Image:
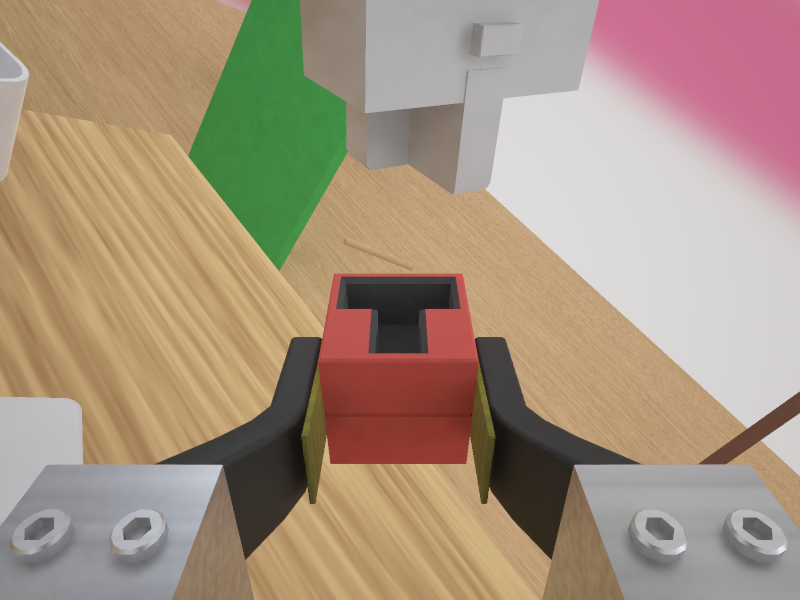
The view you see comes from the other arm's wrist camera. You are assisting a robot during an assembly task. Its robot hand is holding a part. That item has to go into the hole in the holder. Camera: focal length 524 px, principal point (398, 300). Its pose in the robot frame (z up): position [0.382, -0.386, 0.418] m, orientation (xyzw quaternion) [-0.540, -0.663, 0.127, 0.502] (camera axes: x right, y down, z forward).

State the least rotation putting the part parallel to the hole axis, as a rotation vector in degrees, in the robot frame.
[3, 1, 0]
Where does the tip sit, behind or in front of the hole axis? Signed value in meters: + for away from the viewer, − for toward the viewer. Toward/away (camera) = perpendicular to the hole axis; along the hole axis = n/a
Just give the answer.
-0.0041
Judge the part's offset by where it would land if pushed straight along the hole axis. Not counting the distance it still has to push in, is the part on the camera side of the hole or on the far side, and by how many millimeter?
On the camera side, 4.1 mm.
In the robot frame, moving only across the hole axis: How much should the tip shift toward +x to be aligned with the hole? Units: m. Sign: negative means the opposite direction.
-0.0046
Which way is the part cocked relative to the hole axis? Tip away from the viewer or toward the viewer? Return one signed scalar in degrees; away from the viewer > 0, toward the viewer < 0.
-1.1
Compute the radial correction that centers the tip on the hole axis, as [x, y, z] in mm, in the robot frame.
[-4.6, -3.3, -2.1]
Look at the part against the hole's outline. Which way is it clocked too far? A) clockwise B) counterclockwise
B
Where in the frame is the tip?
(433, 168)
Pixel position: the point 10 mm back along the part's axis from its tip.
(441, 81)
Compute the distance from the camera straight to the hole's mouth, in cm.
8.2 cm
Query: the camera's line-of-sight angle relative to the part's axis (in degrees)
69.2
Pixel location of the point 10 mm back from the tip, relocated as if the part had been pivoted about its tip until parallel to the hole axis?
(437, 81)
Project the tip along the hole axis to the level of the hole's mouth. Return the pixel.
(427, 328)
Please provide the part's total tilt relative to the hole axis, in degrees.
2.8
